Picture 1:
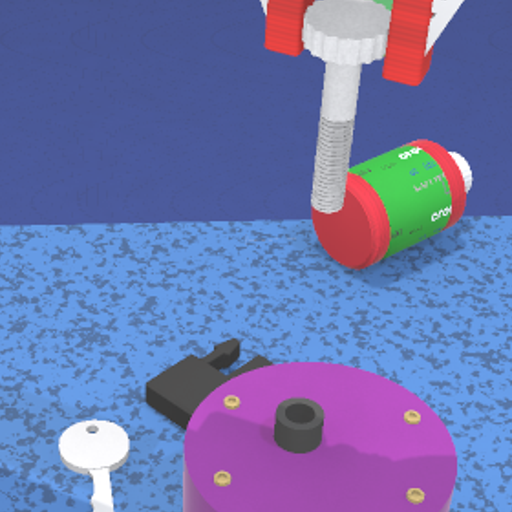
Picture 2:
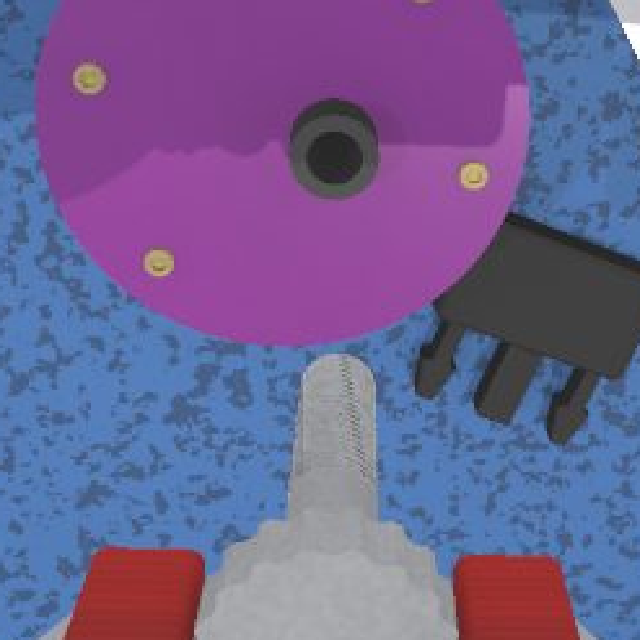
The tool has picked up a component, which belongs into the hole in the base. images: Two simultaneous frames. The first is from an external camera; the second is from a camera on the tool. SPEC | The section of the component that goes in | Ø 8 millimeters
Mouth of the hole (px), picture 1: [300, 413]
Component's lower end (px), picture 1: [327, 203]
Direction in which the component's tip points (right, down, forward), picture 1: [-0.01, 0.70, 0.71]
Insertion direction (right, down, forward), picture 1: [-0.01, 0.76, 0.65]
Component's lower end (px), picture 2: [337, 386]
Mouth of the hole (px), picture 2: [334, 158]
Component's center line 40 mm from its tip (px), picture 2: [329, 597]
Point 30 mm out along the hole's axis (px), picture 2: [337, 231]
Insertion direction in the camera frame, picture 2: [-0.10, -0.37, 0.92]
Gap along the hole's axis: 65 mm
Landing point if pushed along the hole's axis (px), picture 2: [331, 181]
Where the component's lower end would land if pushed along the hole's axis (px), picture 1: [306, 405]
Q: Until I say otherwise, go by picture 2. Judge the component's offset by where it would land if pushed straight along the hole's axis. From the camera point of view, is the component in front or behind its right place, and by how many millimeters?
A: Behind, 4 mm
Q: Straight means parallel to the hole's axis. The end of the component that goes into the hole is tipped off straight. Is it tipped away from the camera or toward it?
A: away
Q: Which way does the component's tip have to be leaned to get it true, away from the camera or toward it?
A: Toward
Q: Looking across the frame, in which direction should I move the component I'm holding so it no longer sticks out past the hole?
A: To the right.
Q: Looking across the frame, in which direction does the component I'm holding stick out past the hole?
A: To the left.
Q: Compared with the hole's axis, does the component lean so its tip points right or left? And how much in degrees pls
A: Right, 2°
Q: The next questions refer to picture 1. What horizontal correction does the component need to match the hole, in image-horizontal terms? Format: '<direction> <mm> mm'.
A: left 1 mm
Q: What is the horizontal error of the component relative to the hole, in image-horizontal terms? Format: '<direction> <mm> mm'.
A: right 1 mm
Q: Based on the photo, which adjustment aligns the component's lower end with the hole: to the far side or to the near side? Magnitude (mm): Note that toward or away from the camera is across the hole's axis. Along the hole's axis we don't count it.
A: Near side, 3 mm
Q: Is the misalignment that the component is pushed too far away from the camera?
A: Yes
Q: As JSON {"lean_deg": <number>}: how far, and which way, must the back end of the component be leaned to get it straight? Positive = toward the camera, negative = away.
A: {"lean_deg": -4}
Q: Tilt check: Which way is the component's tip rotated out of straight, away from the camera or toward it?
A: The tip is rotated 4° away from the camera.
